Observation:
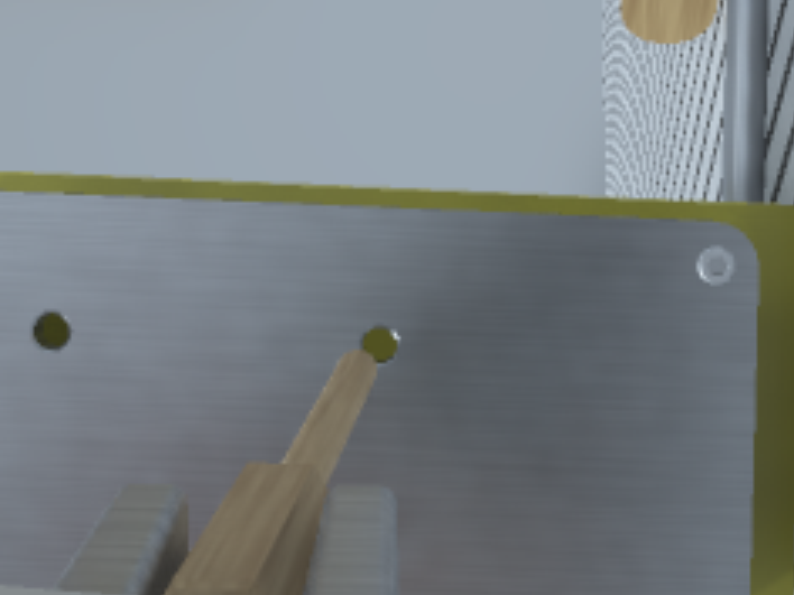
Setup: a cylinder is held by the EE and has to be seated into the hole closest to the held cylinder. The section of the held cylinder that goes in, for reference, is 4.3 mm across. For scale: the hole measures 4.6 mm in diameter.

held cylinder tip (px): (357, 369)
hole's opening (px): (378, 345)
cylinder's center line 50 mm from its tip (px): (268, 544)
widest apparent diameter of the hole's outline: 37 px
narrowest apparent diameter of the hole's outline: 36 px
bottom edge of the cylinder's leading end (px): (357, 389)
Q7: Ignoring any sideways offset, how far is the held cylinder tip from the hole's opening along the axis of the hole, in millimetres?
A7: Hard to tell from nearly end-on: about 11 to 32 mm. A look from the side would settle it.
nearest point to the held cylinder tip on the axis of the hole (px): (358, 375)
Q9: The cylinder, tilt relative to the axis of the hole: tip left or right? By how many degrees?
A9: right, 2°
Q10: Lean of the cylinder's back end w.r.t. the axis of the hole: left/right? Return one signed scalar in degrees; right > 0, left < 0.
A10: -2
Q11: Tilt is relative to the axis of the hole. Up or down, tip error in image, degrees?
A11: Up 8°
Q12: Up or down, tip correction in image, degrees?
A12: Down 8°
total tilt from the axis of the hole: 8°
